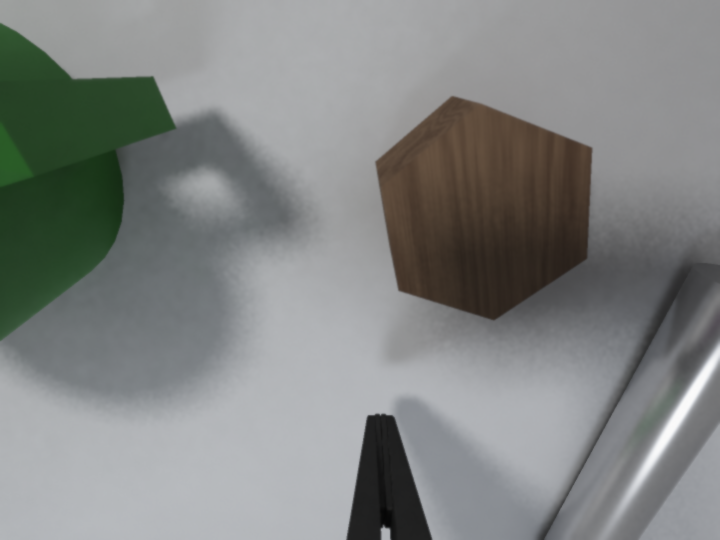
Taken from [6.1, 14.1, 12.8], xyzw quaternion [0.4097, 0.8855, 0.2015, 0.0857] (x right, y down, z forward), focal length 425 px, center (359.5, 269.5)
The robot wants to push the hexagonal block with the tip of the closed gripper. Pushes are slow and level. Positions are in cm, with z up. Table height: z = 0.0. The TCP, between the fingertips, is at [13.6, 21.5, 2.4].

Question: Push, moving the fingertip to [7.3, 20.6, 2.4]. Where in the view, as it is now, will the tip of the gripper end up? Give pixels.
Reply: [507, 276]

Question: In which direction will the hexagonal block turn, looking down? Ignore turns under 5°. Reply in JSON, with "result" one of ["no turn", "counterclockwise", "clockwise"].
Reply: {"result": "counterclockwise"}

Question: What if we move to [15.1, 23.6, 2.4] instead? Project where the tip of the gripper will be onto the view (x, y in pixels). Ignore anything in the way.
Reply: [396, 476]

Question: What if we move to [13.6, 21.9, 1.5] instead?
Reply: [387, 409]
